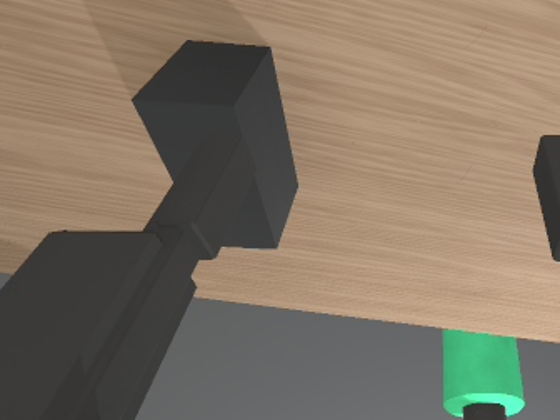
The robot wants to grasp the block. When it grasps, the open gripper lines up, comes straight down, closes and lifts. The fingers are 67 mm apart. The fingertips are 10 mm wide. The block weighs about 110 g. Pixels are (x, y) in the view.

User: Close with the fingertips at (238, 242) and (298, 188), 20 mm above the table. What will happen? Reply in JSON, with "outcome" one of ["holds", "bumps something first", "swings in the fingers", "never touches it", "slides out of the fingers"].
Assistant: {"outcome": "slides out of the fingers"}
